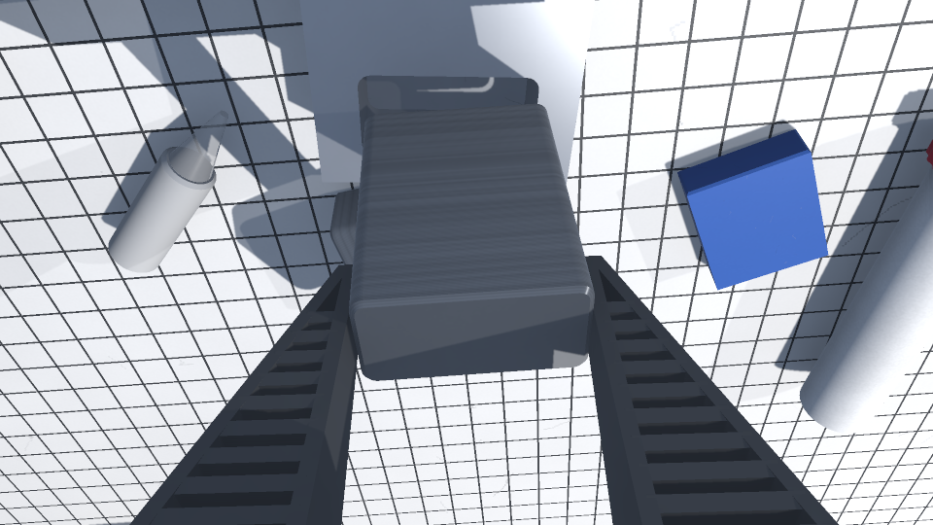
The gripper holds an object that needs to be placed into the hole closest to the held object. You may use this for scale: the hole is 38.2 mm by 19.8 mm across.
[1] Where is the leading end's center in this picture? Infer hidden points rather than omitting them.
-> (457, 146)

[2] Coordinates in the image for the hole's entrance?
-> (448, 117)

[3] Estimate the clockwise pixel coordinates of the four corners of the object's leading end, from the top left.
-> (368, 116), (542, 104), (540, 173), (378, 184)

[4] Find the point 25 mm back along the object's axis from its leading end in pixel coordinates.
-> (464, 220)

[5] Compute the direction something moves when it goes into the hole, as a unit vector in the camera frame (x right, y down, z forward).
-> [-0.03, -0.68, 0.74]

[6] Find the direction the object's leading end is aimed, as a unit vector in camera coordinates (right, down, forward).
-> [-0.06, -0.67, 0.74]

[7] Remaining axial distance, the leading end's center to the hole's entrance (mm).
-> 7.1 mm

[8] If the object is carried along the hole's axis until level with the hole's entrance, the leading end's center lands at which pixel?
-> (457, 127)

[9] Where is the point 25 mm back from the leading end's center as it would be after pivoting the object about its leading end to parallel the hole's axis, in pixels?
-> (460, 221)

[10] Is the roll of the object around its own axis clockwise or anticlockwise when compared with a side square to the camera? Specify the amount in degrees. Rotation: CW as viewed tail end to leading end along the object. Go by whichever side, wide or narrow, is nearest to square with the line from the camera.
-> 1° clockwise

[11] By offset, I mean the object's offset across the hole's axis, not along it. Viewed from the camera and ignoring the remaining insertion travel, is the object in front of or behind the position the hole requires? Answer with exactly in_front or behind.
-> behind

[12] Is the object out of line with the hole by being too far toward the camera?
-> No

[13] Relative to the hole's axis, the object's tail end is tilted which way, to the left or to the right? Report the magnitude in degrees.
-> 1° right

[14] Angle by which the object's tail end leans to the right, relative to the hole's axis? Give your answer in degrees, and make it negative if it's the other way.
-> 1

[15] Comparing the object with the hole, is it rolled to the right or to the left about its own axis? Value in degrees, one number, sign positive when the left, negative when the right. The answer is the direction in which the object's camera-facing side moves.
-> 4

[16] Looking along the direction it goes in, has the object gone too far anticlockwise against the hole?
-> Yes
